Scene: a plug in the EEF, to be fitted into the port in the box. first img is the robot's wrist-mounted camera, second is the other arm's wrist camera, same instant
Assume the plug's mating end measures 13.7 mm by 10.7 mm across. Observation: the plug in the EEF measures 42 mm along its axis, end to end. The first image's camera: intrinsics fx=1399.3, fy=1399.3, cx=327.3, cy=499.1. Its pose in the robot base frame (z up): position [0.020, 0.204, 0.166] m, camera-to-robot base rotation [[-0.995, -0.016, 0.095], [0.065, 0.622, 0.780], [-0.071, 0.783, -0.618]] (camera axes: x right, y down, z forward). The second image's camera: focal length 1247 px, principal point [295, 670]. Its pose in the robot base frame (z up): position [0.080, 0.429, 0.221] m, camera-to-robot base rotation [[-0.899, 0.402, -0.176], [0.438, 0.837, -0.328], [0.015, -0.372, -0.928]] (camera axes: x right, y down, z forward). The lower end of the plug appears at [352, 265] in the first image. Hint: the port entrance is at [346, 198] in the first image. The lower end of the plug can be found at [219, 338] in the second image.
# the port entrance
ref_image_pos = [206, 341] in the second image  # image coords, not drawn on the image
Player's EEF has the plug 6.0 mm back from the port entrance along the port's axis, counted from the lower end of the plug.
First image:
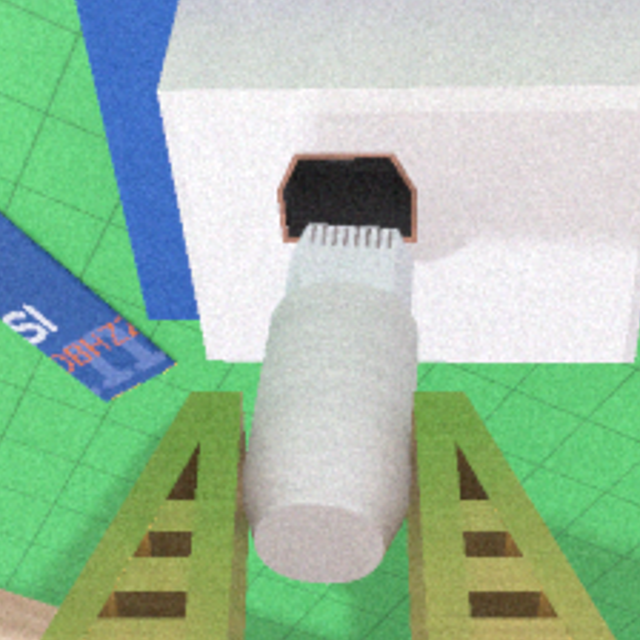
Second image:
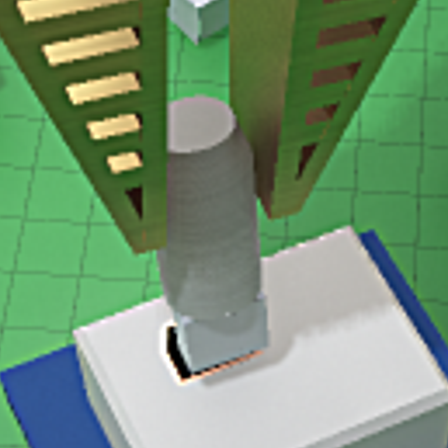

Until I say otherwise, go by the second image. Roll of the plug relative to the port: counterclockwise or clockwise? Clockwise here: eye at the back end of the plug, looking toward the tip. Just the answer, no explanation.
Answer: Clockwise
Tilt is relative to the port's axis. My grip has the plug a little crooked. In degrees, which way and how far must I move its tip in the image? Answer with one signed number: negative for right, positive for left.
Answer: 2°
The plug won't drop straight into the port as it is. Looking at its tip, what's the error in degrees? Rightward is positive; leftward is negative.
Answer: +2°
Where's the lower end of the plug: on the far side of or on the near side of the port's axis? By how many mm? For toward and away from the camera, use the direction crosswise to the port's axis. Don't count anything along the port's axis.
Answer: Near side, 3.9 mm
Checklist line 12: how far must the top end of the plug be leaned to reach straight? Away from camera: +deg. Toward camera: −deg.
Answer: -5°
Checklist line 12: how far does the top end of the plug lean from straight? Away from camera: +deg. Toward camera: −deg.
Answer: 5°
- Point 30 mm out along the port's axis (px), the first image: [327, 397]
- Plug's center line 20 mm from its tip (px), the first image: [338, 383]
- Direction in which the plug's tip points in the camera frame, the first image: [0.08, -0.72, 0.69]
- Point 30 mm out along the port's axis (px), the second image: [195, 217]
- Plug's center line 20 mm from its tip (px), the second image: [207, 247]
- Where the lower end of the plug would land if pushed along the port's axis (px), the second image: [220, 359]
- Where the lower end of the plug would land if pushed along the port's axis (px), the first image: [355, 229]
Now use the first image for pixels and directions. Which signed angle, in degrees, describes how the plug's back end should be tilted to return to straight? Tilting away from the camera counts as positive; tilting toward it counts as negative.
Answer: +6°
